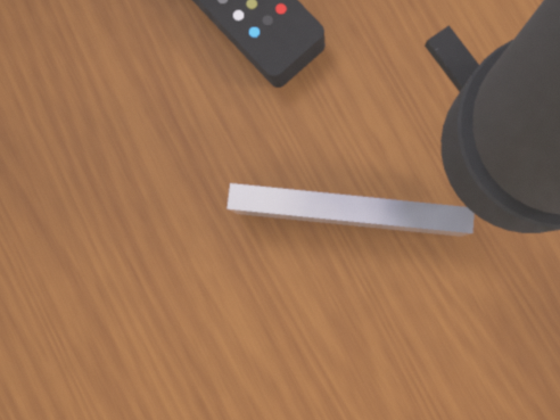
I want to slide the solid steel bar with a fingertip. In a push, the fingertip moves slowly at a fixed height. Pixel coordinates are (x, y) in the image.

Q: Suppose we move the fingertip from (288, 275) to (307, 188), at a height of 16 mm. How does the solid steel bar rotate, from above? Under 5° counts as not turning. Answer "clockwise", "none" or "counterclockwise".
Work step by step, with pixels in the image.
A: In the image, it goes mostly up.
The center of mass is at (350, 211).
The push's line passes left of the center of mass.
Pushing up, left of the center of mass, turns it clockwise.
Answer: clockwise
